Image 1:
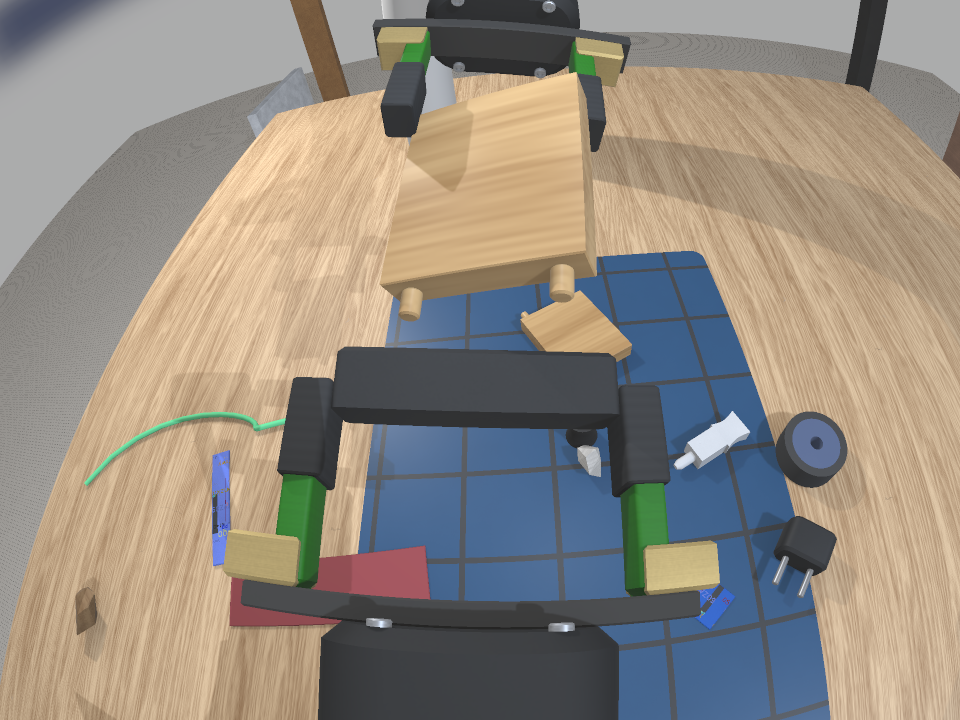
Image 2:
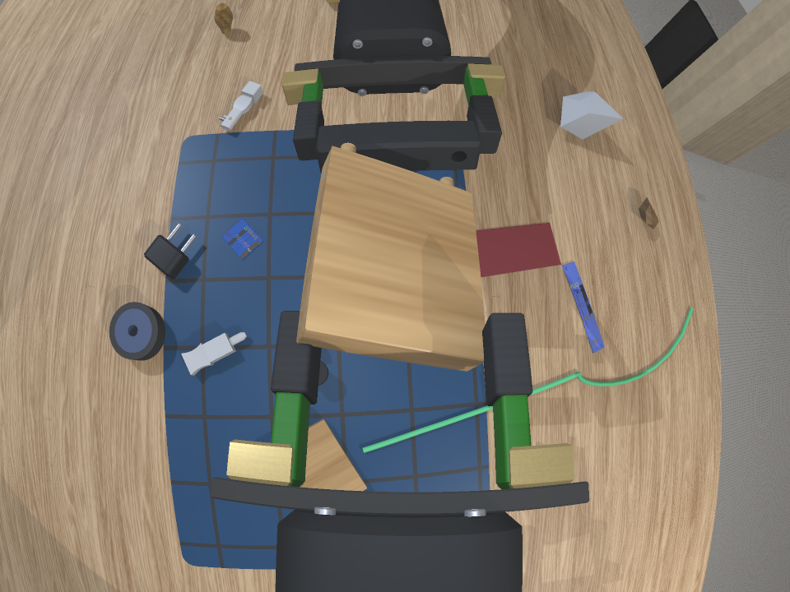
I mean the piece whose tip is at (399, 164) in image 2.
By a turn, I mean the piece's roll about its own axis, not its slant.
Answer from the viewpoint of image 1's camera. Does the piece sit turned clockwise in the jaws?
no

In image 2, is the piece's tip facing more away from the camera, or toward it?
away
